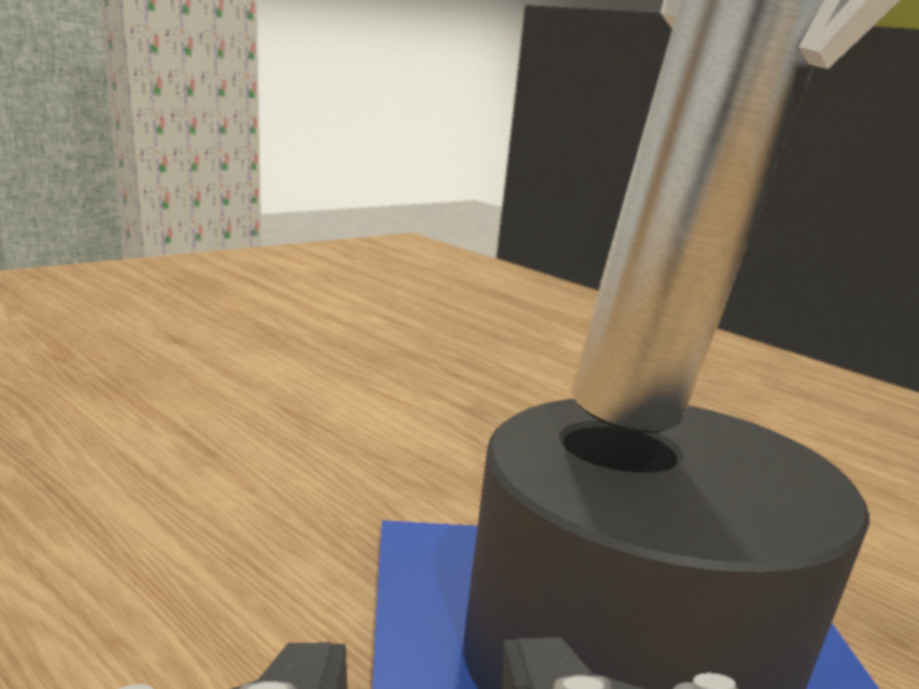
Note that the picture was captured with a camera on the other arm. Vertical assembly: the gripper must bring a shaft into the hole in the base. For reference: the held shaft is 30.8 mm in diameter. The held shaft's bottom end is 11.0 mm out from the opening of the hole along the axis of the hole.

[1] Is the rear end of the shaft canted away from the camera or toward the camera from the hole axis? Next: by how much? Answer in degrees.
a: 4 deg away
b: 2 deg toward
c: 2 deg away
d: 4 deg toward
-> d

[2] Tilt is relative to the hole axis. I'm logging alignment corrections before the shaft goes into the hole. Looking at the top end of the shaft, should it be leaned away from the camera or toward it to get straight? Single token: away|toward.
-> away

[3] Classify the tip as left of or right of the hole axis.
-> Left

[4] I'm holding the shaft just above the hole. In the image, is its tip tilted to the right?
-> No

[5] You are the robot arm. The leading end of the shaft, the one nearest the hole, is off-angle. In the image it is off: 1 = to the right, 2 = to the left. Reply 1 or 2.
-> 2
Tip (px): [624, 408]
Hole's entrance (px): [620, 445]
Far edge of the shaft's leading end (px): [629, 389]
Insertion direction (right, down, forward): [-0.09, 0.86, 0.49]
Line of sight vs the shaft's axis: 66 deg
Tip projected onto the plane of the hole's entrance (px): [617, 445]
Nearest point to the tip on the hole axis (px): [628, 408]
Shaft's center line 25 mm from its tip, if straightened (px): [643, 317]
